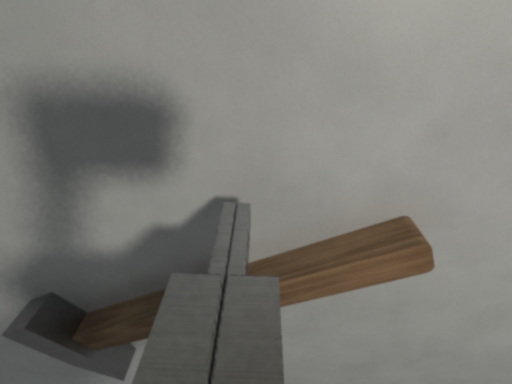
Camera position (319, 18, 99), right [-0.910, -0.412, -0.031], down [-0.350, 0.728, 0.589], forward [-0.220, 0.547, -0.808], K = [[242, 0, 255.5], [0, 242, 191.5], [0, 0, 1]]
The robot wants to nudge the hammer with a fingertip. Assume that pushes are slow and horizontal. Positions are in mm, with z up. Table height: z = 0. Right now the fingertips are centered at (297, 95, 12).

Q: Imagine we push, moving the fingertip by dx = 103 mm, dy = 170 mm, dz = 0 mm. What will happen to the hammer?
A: It slides, and turns counterclockwise by about 30° (seen from above).

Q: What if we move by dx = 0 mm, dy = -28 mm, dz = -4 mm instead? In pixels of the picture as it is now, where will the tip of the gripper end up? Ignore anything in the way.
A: (262, 168)

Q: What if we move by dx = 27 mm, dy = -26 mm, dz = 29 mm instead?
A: (178, 197)

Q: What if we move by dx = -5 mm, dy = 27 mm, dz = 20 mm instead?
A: (222, 287)
